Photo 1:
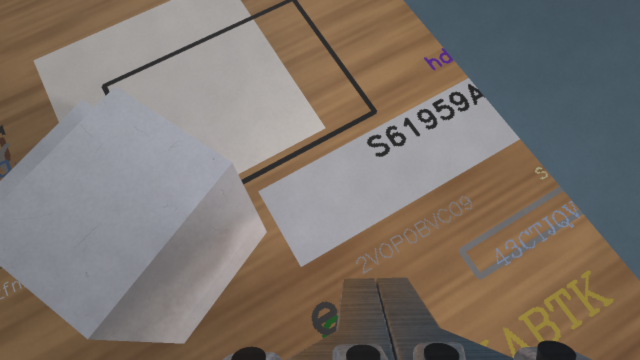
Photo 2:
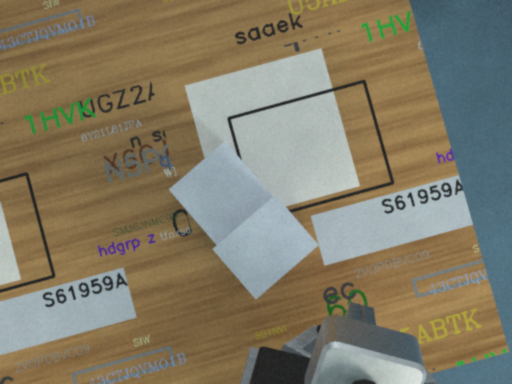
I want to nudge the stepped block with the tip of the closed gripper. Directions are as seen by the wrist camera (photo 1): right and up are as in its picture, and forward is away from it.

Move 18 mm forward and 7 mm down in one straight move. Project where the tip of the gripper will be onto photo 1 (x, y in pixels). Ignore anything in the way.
(366, 319)

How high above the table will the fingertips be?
32 mm

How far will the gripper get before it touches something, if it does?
All the way

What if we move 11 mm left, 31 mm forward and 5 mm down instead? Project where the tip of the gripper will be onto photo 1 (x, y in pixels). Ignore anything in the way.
(319, 297)

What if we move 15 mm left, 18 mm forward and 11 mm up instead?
(301, 244)

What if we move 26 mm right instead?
(506, 313)

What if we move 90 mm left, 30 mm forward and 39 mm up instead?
(25, 131)

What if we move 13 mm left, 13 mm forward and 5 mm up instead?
(309, 273)

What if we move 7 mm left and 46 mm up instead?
(338, 83)
